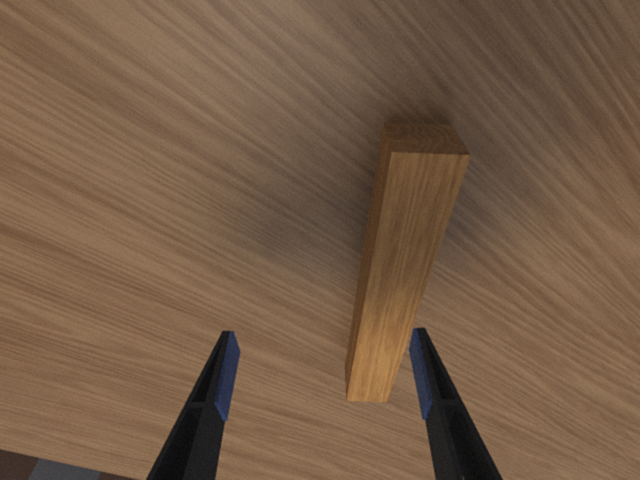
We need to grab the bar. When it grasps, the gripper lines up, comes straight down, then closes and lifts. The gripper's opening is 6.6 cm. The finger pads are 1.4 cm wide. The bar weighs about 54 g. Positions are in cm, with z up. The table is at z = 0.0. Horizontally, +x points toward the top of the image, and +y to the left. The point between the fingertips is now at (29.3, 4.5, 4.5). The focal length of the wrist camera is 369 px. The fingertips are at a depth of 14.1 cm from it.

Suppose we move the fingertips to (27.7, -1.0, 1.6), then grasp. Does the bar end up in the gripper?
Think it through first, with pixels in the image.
Open fingertips: (370, 308) and (512, 305)
Their height above the table: 1.6 cm
Way in: a finger hits the bar at (369, 309).
Answer: No

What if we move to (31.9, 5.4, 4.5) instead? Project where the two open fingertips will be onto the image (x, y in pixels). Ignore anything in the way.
(200, 298) and (395, 294)

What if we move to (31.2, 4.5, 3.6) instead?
(234, 291) and (414, 288)

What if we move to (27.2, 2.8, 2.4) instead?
(289, 328) and (433, 325)

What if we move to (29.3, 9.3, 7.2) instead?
(79, 409) and (277, 407)

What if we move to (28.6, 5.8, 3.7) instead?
(212, 335) and (372, 332)

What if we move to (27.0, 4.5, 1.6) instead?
(255, 317) and (391, 314)

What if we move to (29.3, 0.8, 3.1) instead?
(333, 312) and (496, 309)
